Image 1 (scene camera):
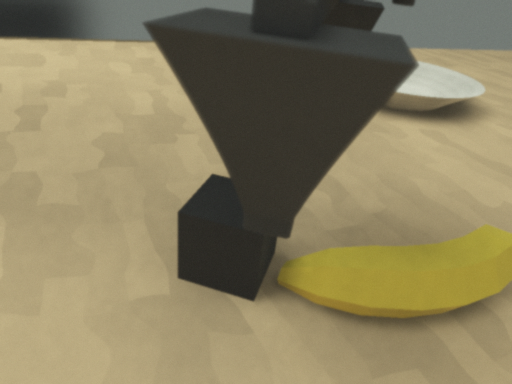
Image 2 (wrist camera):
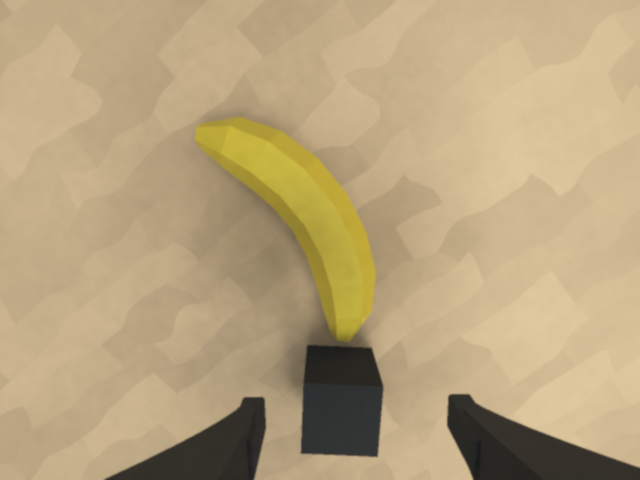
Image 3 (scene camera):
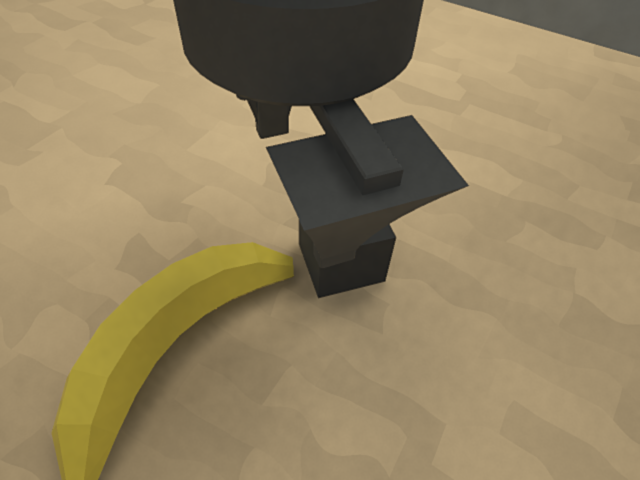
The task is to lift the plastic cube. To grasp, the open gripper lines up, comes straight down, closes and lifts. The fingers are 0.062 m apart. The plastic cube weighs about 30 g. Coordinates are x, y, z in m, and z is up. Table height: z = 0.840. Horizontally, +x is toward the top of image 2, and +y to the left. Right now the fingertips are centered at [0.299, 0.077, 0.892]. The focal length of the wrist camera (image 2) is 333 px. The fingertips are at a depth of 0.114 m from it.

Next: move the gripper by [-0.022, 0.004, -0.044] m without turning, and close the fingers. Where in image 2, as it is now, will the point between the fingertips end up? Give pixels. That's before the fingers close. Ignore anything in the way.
[337, 392]

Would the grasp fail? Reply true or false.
false

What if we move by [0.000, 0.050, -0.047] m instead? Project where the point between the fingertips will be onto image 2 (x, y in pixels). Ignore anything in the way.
[243, 345]

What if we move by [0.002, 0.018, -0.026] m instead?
[308, 363]

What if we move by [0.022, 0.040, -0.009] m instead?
[244, 338]

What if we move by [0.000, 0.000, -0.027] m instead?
[349, 368]

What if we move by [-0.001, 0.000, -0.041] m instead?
[347, 353]

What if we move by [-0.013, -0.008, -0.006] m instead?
[375, 432]

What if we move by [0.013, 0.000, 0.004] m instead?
[358, 382]
